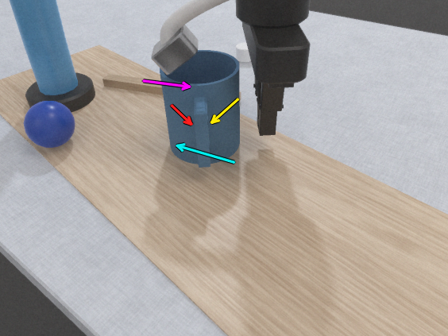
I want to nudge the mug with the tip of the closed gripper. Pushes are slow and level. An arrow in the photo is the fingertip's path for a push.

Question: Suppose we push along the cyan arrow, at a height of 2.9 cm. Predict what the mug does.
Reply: It slides, and turns clockwise by about 50° (seen from above).

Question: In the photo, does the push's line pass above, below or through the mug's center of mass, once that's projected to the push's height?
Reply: Below it

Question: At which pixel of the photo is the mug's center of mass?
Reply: [202, 115]

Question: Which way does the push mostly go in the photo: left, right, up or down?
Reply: left

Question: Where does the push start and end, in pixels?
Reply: From [233, 162] to [177, 145]
